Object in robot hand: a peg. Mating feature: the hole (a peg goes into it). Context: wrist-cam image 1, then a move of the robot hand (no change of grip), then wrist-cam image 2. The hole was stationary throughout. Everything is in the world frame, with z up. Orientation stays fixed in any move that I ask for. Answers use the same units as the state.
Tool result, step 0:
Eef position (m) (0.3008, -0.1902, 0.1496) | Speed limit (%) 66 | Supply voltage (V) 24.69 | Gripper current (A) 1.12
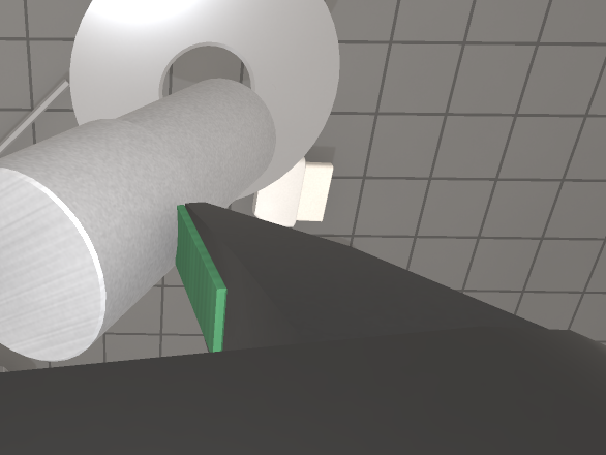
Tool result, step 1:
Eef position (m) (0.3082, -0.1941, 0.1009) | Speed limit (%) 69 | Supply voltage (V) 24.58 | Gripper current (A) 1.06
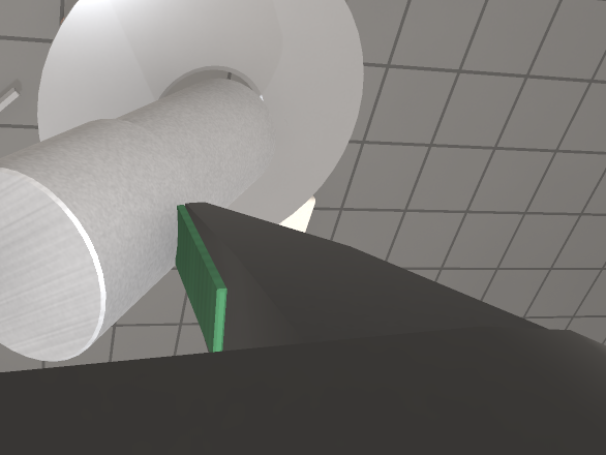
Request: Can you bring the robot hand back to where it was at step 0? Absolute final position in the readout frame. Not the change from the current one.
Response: (0.3008, -0.1902, 0.1496)
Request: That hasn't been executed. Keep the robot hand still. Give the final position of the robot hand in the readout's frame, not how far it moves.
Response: (0.3082, -0.1941, 0.1009)
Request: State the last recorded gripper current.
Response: 1.06 A
